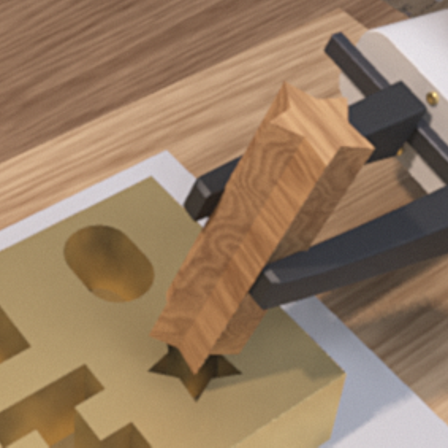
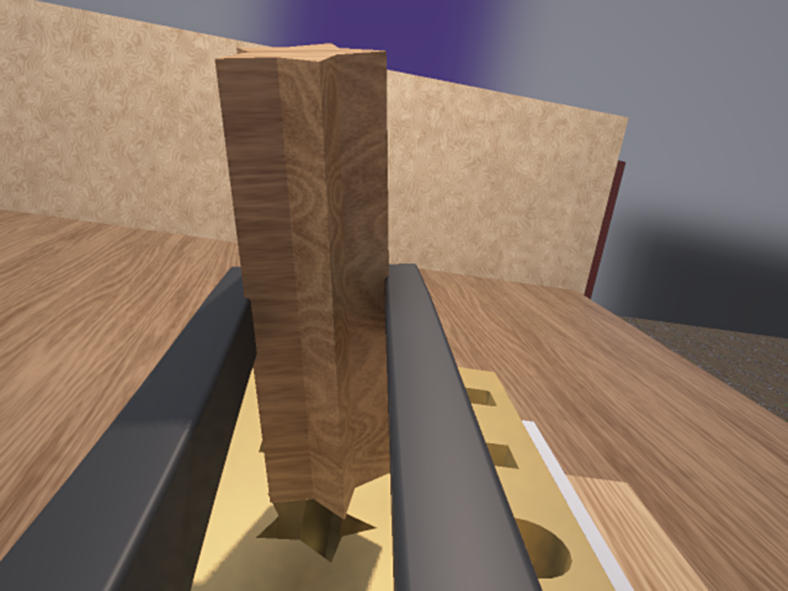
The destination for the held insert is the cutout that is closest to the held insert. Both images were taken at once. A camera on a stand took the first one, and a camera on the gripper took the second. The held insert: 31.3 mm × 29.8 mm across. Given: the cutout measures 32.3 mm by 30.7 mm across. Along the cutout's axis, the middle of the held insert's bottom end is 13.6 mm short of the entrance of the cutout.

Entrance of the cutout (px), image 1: (194, 359)
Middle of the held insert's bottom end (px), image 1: (193, 332)
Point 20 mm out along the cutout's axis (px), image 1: (198, 322)
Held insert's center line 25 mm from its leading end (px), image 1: (220, 287)
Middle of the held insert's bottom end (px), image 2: (327, 474)
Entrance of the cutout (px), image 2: (314, 520)
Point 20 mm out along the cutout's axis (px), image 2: (325, 452)
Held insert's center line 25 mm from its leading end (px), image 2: (321, 394)
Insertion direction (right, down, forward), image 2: [-0.17, 0.96, 0.24]
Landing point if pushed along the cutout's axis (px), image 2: (319, 520)
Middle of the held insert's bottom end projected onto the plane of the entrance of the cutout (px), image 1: (190, 357)
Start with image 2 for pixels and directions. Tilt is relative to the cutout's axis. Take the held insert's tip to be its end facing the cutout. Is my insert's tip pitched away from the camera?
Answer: Yes.
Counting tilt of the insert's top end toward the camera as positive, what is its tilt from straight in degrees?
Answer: 13°
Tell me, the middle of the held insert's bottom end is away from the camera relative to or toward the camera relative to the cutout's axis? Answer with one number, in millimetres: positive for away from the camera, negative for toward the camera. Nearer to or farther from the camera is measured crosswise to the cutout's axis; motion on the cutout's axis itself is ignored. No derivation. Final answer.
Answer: 0
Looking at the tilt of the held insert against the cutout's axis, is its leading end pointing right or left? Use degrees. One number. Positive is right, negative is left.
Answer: +10
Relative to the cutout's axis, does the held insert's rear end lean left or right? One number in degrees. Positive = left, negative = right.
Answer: +10
